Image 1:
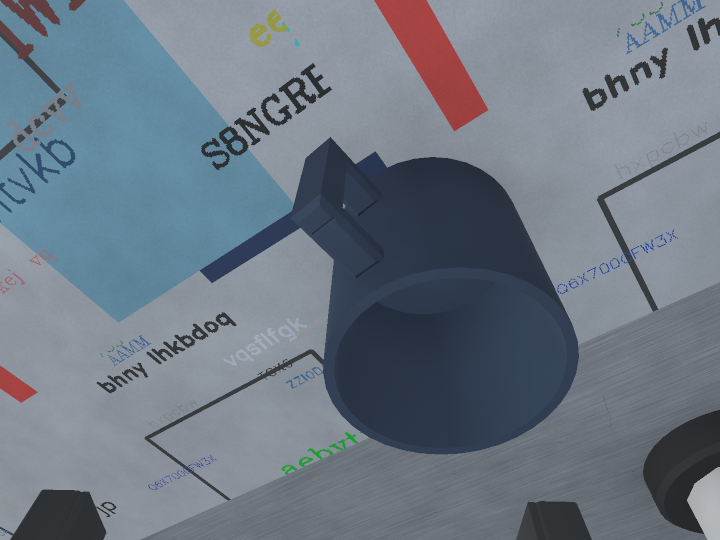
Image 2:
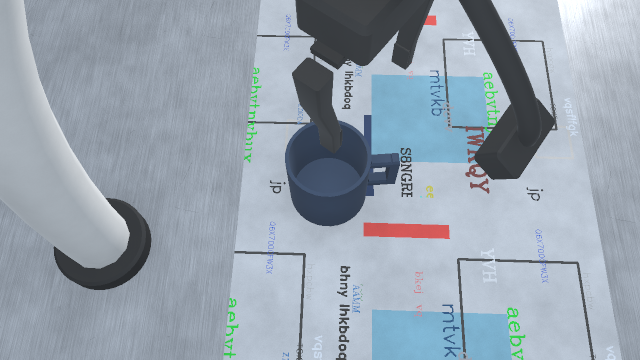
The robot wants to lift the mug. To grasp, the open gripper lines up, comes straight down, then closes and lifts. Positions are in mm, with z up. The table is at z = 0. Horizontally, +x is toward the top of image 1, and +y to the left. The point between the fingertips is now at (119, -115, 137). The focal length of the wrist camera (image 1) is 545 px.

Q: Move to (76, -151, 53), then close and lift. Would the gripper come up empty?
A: Yes
